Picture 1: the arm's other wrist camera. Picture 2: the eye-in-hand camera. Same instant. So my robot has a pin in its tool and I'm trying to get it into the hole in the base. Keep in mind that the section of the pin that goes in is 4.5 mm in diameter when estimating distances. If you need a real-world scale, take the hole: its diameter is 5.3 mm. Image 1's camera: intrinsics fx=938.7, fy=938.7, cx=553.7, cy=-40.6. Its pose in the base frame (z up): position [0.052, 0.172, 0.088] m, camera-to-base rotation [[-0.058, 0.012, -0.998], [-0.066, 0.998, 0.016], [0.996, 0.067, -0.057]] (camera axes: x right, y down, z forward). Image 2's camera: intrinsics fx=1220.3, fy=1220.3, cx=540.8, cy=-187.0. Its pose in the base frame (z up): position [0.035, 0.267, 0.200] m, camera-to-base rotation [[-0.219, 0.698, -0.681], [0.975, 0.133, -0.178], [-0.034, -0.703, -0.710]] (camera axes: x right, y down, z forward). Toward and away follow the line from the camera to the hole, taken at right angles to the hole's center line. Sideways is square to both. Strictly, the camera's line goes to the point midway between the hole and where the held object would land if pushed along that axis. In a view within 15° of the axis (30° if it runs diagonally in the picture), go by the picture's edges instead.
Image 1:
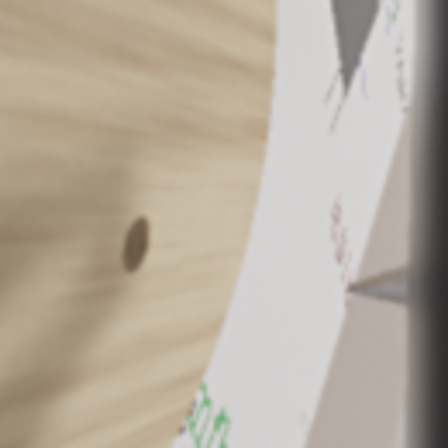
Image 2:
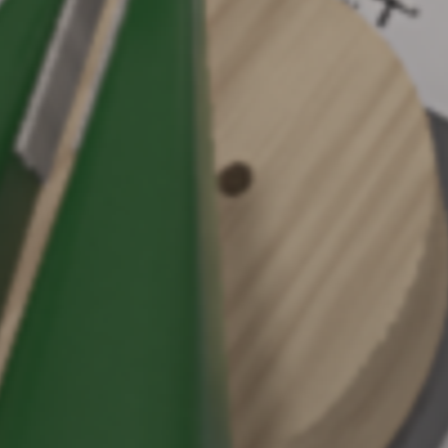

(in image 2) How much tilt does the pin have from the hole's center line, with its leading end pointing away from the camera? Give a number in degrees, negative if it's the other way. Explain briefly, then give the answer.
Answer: If it were straight, the pin would be seen about 35° from end-on
It's seen about 45° from end-on
Its rear end leans 45 - 35 = 10° farther from the camera, so its leading end points closer to the camera
=> -10

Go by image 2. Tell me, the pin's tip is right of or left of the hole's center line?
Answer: Left

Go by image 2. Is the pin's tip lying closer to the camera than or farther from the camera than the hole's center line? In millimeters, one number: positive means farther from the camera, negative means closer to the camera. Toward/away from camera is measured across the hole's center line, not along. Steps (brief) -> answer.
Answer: Image 2: leading end at [193, 123], hole at [235, 178]
Image 1: leading end at [346, 288], hole at [137, 244]
Let g be the gap along the axis, d the offset away from image 2's camera, and s the offset to the right in image 2
s ≈ -1.9 mm
In image 2 it looks 8.3 mm out along the axis: 0.53 g + 0.85 d + 0.01 s = 8.3
In image 1 it looks 18.0 mm out along the axis: 0.91 g + 0.19 d + 0.38 s = 18.0
Solving: g = 21.3 mm, d = -3.5 mm
=> -3.5

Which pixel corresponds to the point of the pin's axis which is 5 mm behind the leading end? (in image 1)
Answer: [403, 285]

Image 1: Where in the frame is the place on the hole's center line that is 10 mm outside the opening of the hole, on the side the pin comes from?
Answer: [239, 253]

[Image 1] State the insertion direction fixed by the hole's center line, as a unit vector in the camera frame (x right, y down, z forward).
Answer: [-1.00, -0.07, 0.06]

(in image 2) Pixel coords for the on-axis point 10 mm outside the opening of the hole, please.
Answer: [219, 141]

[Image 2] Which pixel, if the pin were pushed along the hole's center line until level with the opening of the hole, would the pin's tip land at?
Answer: [230, 205]

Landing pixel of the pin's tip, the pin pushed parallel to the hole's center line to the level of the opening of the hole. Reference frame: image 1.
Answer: [115, 268]

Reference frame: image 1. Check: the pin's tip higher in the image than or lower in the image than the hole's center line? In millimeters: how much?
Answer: 2.2 mm lower
